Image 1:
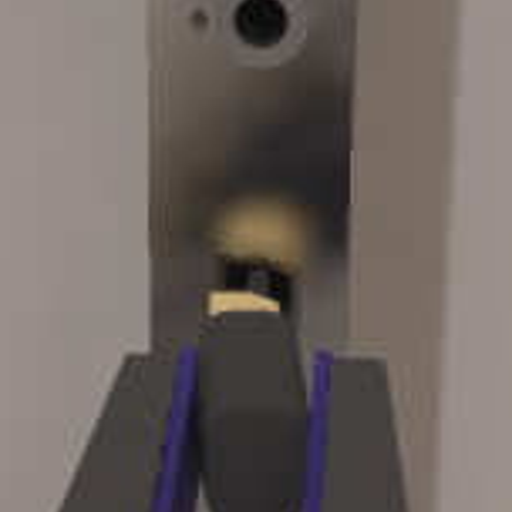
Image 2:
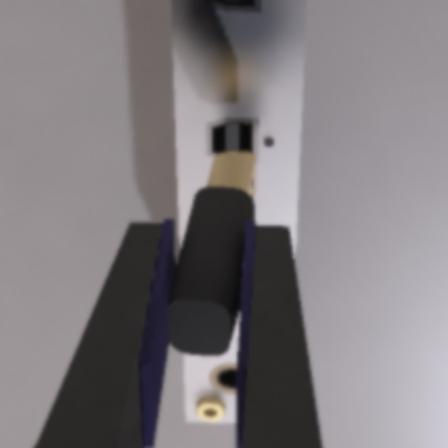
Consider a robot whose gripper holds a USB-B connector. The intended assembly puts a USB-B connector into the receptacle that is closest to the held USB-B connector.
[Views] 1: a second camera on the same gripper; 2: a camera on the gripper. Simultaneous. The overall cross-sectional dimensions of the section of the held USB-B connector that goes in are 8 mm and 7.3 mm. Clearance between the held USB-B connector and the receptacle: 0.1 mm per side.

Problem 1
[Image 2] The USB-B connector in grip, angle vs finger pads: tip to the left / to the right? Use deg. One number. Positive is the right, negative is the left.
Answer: 6
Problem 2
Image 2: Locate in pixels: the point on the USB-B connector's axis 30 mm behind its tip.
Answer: (207, 290)
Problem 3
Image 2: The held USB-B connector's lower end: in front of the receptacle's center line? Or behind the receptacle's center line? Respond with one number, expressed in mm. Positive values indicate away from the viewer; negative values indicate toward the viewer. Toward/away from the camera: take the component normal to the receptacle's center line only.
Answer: -0.4
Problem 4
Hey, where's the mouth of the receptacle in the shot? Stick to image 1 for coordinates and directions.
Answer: (257, 298)
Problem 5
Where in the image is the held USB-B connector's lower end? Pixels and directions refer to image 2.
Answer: (235, 168)
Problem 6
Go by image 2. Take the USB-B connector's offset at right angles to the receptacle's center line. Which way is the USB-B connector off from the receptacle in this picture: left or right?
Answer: right
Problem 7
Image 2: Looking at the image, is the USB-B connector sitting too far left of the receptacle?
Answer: No
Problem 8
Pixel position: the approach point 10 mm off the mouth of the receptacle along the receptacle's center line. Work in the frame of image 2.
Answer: (229, 176)
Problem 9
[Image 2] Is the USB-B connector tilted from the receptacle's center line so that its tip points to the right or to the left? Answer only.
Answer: right
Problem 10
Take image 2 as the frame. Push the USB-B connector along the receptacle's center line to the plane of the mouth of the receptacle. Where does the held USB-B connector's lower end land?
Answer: (237, 139)
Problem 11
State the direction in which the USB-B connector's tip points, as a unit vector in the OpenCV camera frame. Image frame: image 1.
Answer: [-0.10, -0.36, 0.93]
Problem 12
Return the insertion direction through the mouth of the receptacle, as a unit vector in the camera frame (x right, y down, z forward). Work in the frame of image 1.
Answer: [0.00, -0.37, 0.93]
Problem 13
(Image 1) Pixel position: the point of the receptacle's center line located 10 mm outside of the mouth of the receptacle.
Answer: (251, 329)
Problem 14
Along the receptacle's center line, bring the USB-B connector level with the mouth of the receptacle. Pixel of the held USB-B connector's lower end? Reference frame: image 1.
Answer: (248, 300)
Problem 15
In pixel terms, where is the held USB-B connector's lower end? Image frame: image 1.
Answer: (243, 326)
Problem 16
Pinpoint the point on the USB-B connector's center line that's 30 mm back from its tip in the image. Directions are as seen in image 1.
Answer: (254, 434)
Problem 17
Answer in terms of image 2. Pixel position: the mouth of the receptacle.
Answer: (232, 140)
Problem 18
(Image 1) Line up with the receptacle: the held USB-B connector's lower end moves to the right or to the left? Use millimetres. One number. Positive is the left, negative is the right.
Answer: -0.9
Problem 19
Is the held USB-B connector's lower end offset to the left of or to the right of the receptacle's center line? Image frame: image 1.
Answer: left
